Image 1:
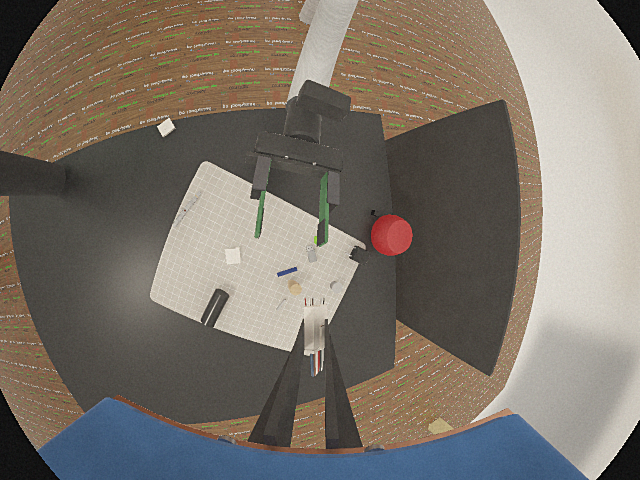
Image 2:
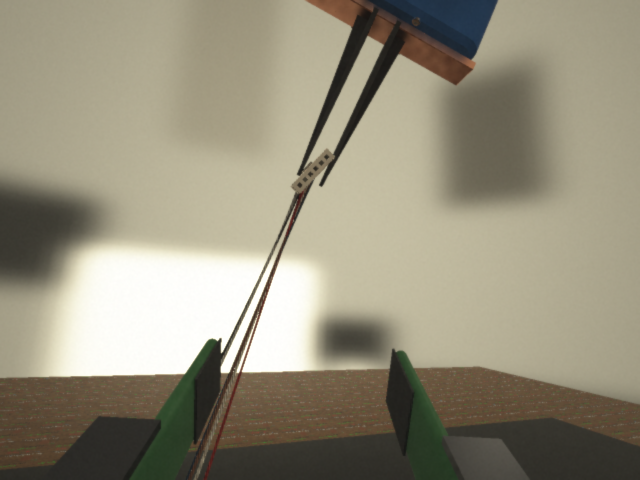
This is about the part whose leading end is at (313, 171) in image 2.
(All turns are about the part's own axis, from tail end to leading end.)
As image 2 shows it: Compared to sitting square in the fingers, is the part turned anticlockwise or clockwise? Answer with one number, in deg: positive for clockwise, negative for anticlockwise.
+18

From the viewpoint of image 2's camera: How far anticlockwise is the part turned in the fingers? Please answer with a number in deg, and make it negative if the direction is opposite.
-18

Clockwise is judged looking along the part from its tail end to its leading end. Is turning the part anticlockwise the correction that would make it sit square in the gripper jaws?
No

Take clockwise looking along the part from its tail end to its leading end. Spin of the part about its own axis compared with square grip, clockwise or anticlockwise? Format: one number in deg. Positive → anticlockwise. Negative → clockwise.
+18
